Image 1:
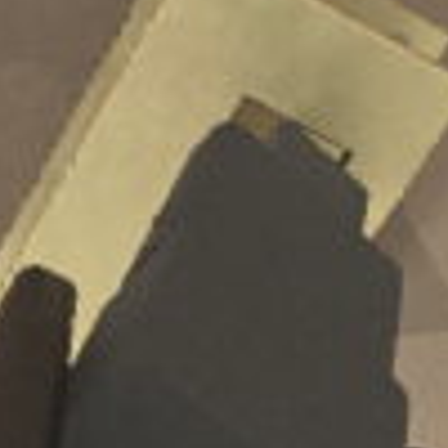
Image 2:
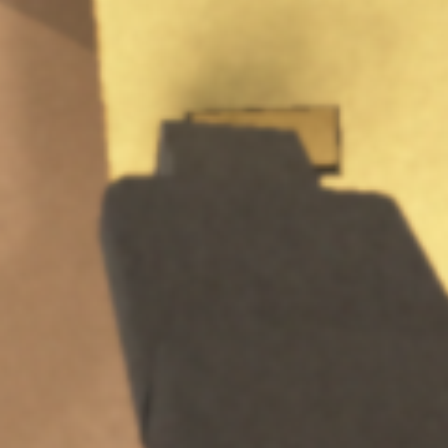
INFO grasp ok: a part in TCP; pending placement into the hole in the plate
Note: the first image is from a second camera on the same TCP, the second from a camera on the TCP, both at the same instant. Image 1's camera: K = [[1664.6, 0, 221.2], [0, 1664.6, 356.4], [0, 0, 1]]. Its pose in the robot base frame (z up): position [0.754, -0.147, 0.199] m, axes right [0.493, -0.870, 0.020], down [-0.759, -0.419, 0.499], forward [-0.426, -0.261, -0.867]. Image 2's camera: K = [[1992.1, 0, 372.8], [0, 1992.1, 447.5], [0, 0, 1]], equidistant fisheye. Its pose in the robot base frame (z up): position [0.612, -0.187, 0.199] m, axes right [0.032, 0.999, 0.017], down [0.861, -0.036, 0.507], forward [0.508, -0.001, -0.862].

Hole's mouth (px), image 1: (283, 150)
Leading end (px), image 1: (312, 170)
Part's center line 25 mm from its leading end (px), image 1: (291, 239)
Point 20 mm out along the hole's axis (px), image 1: (292, 218)
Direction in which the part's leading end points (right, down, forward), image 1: [0.14, -0.41, 0.90]
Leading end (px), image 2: (223, 150)
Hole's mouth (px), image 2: (264, 144)
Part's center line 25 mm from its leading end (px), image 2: (260, 248)
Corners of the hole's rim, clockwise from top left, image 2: (189, 115), (335, 109), (338, 173), (194, 179)
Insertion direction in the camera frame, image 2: [-0.02, -0.51, 0.86]
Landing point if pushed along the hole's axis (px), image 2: (224, 145)
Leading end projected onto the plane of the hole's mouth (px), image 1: (311, 165)

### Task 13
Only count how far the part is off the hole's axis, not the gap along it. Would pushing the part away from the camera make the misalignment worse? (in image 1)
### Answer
Yes

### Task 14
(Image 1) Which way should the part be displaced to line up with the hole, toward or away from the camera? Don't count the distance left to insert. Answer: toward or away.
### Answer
toward

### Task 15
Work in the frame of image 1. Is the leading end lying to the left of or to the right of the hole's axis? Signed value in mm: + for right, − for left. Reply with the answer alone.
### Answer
3

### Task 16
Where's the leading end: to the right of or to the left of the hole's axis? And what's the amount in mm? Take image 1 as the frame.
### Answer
3 mm right

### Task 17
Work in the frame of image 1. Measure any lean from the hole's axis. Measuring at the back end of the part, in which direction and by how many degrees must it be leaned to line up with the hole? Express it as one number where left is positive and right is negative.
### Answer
-8°

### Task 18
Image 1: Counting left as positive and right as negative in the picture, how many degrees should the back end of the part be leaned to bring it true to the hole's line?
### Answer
-8°

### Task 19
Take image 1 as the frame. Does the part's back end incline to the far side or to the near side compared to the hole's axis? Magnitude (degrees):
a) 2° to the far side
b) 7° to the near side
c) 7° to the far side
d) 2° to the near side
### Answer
b

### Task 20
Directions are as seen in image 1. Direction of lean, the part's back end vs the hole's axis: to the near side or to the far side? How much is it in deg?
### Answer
7° to the near side

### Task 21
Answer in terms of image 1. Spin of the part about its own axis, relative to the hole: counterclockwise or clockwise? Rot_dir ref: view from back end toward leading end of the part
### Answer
Clockwise

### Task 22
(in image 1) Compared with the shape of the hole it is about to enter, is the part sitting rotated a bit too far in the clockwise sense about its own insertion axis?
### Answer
Yes
